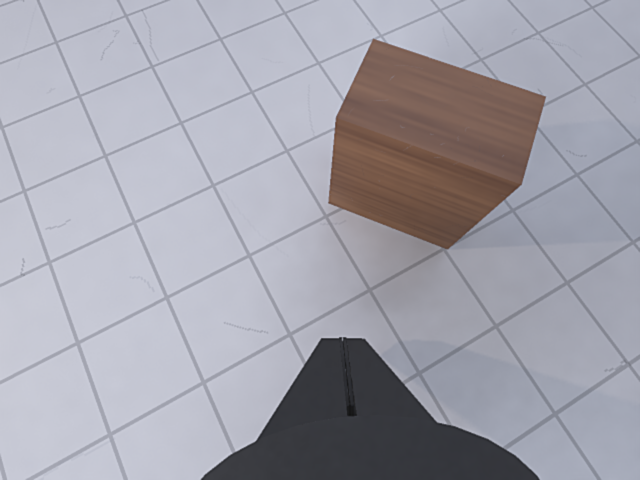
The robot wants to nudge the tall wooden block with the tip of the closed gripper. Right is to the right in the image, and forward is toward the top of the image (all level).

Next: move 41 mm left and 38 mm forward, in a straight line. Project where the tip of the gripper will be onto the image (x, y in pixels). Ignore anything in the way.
[231, 242]

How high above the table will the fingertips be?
15 mm

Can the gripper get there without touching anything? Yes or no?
Yes
